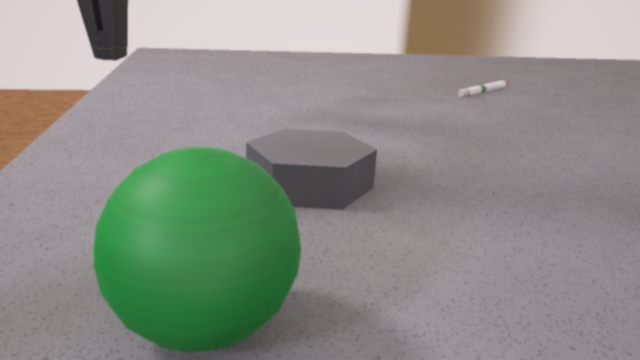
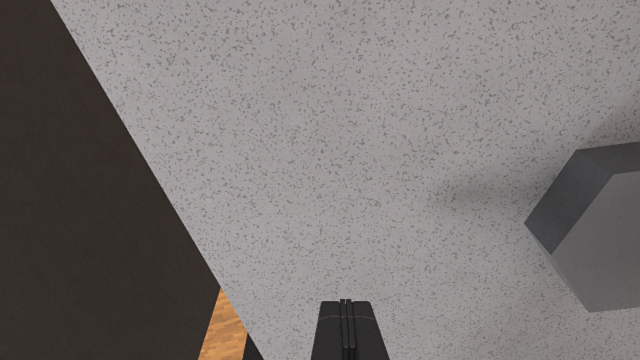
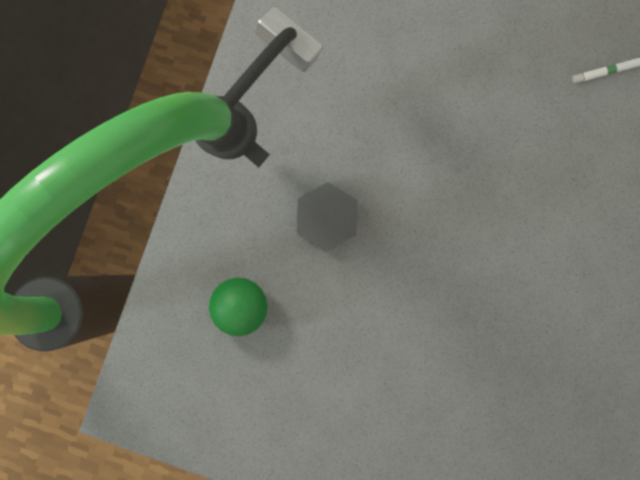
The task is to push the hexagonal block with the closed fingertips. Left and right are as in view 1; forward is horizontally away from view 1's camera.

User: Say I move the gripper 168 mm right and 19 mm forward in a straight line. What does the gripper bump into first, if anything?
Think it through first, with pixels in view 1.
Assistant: Path of the gripper's tip: [111, 58] to [371, 66]
Height above the table: 70 mm to 70 mm
Nothing is in the way.
Answer: Nothing
